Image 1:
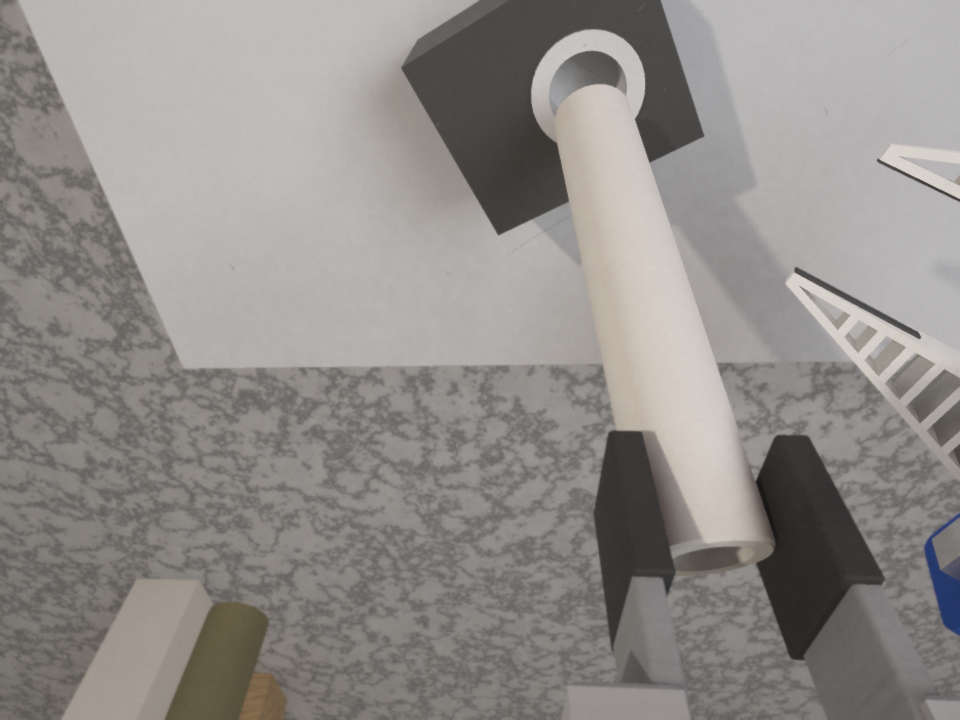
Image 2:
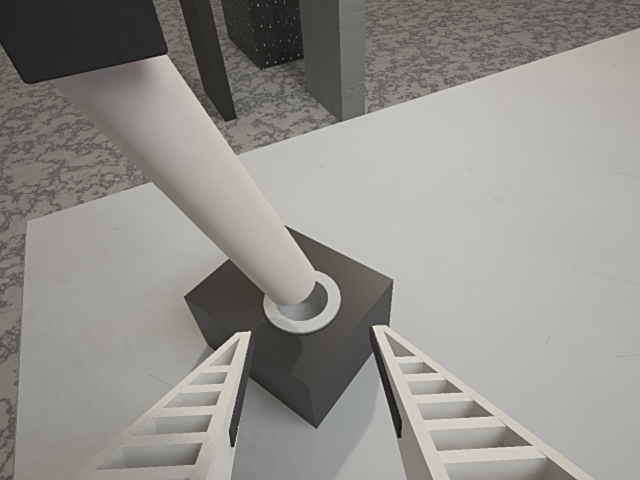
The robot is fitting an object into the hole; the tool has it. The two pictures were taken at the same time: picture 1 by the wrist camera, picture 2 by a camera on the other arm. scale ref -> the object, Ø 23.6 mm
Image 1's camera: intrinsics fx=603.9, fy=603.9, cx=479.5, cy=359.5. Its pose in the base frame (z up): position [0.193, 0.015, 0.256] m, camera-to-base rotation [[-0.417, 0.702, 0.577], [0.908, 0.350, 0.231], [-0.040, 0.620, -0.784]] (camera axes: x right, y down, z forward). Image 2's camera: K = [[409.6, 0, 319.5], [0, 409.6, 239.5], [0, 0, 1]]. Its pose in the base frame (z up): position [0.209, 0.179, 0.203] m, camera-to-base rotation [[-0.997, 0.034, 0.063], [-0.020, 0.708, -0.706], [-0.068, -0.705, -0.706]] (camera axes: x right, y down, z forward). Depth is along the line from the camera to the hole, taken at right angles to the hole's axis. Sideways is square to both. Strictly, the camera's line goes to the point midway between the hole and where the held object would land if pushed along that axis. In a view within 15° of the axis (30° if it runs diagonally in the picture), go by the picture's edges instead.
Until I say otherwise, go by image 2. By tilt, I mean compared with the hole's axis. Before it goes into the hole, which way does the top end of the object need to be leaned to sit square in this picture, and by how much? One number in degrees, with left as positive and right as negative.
-16°
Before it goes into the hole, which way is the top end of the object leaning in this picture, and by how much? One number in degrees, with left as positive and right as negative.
16°
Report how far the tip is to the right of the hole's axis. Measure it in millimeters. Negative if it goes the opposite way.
-3.7
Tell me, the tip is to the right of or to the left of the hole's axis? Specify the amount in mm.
3.7 mm left
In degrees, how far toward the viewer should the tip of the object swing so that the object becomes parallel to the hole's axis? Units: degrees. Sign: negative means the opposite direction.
+10
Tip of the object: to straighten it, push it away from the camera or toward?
Toward
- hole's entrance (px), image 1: (587, 93)
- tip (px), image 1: (592, 120)
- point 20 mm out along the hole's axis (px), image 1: (594, 111)
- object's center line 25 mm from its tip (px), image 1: (606, 172)
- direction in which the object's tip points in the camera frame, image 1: [-0.06, -0.83, 0.56]
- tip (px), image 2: (290, 281)
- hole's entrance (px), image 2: (301, 298)
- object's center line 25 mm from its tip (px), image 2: (268, 254)
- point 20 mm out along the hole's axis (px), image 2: (297, 271)
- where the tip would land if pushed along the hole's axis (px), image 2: (294, 302)
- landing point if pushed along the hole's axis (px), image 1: (587, 105)
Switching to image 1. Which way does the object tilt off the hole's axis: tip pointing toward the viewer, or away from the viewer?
toward
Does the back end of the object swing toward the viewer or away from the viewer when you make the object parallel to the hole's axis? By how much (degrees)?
18 degrees toward
